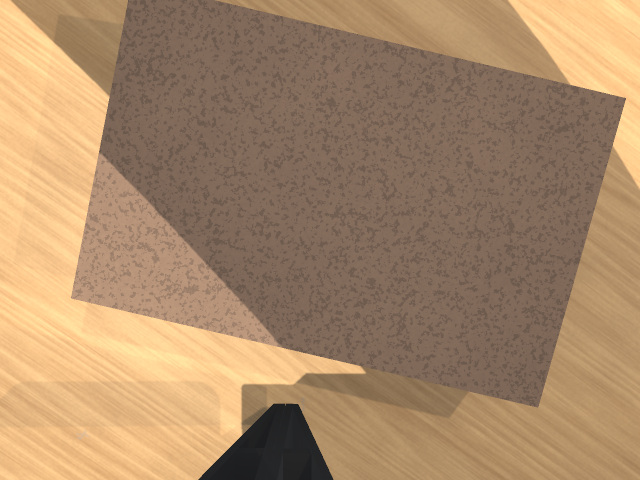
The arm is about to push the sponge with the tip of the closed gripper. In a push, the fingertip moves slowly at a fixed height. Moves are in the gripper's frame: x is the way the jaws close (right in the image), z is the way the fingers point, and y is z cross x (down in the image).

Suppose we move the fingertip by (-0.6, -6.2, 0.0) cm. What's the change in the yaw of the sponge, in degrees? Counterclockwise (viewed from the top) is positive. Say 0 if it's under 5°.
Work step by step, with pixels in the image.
The push goes from (285, 423) to (259, 171).
In the image, it goes mostly up.
The center of mass is at (339, 200).
The push's line passes left of the center of mass.
Pushing up, left of the center of mass, turns it clockwise.
Answer: -29
